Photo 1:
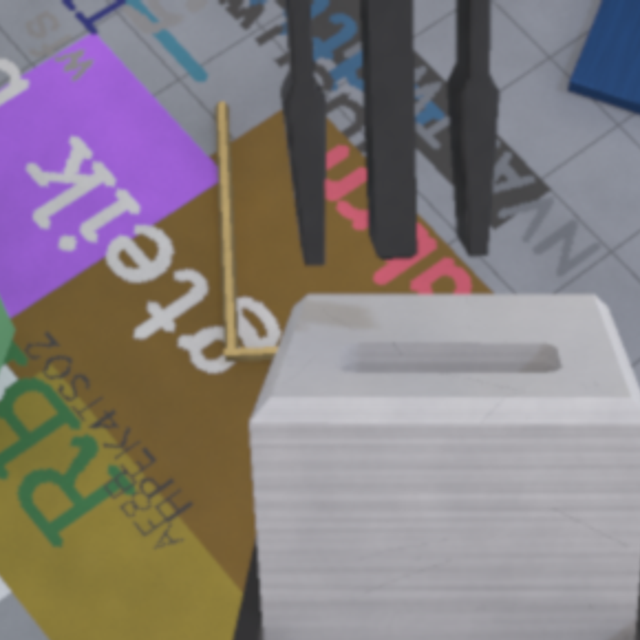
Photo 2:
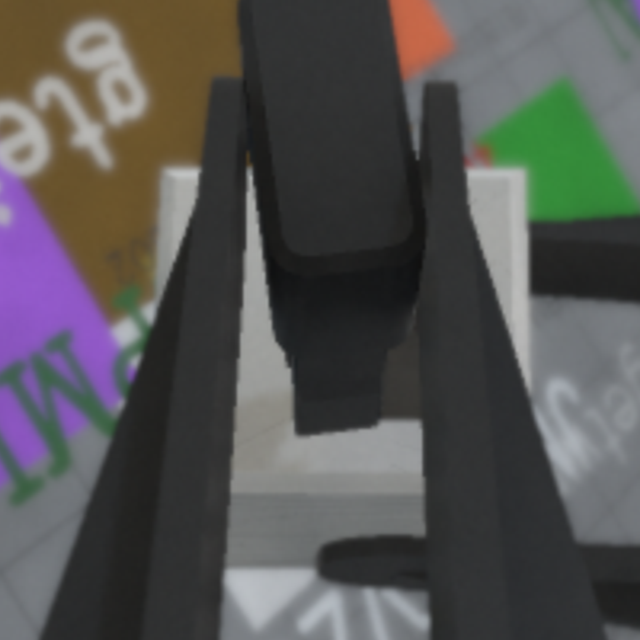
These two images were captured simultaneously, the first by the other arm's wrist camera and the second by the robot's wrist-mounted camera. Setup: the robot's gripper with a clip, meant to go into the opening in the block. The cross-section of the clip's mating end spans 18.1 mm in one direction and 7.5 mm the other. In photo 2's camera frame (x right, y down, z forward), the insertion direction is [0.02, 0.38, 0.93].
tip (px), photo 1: [392, 249]
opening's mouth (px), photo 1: [448, 357]
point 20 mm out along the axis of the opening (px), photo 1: [450, 117]
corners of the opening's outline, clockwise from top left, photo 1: [342, 342], [555, 342], [563, 372], [334, 372]
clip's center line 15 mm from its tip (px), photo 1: [387, 70]
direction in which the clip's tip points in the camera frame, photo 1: [0.02, 0.85, 0.53]
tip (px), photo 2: [325, 345]
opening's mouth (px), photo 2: [395, 321]
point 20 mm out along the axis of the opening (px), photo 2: [393, 241]
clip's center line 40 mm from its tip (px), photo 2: [328, 167]
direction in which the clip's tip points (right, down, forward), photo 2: [-0.03, 0.36, 0.93]
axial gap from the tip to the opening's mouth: 8 mm
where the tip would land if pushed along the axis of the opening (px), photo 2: [329, 373]
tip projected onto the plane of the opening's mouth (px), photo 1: [393, 337]
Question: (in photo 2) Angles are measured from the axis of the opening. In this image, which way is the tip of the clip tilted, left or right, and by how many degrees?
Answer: Left, 3 degrees
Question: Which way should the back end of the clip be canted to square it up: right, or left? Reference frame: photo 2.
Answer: It should be canted left.
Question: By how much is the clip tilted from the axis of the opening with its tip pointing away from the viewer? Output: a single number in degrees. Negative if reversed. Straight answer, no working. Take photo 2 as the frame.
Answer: 1
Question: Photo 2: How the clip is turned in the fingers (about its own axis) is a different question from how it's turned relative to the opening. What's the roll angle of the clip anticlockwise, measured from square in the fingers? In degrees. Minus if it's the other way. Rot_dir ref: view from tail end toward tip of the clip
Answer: 9
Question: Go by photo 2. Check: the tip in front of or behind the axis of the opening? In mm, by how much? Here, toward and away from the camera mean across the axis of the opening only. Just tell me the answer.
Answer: in front, 5 mm
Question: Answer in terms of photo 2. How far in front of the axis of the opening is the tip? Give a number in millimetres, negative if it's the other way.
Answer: 5
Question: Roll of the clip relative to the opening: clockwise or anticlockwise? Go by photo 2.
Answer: anticlockwise
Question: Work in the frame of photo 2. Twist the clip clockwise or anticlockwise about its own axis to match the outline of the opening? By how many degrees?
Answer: clockwise, 9°
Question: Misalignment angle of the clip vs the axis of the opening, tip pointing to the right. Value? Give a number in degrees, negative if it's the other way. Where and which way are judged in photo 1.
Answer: 1
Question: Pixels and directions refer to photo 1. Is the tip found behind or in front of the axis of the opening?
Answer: behind
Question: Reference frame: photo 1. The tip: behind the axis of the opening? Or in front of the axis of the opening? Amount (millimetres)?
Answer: behind, 6 mm
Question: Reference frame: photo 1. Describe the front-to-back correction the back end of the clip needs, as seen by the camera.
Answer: Leaning away from the camera
